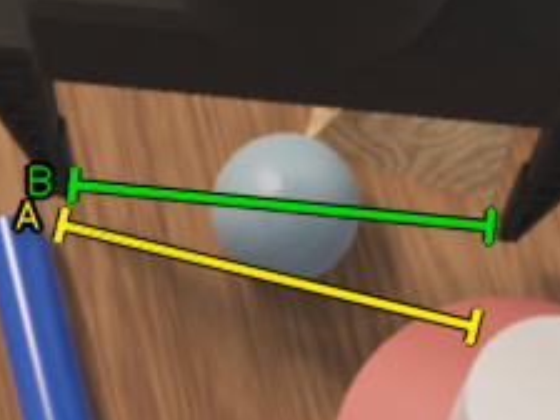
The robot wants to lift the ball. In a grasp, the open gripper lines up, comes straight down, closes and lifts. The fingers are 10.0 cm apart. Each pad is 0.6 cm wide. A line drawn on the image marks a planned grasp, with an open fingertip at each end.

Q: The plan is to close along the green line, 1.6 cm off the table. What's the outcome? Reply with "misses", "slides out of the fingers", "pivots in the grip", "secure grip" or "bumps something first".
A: secure grip
